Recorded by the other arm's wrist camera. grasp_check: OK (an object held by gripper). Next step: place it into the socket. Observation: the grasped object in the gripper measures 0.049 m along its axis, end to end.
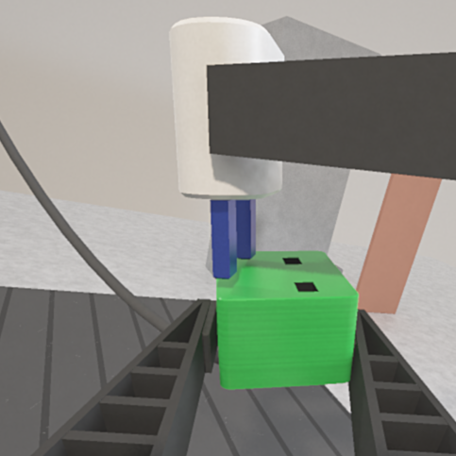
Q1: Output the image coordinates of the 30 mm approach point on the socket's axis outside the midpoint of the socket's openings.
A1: (303, 148)
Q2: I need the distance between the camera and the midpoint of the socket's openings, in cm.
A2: 11.8 cm
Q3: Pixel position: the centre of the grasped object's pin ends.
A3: (236, 266)
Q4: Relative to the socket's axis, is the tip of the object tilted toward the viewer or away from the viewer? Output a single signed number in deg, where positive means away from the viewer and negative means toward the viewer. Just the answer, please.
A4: -4
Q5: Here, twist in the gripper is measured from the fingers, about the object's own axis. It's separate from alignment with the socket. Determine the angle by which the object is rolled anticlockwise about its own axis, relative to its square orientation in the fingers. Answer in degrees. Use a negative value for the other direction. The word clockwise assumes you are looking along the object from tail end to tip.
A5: -16
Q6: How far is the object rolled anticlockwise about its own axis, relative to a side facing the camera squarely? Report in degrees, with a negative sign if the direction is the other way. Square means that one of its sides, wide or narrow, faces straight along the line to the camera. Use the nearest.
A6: -14
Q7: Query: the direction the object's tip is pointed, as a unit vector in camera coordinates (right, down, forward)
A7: [-0.02, 0.93, 0.36]
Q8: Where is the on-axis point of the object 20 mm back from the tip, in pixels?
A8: (235, 183)
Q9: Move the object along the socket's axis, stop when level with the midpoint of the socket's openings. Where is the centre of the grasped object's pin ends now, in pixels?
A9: (237, 274)
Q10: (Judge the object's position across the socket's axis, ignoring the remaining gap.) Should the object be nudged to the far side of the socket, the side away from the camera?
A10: Yes
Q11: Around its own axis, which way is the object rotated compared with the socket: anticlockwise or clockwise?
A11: clockwise
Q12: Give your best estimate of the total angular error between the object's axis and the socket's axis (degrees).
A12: 4
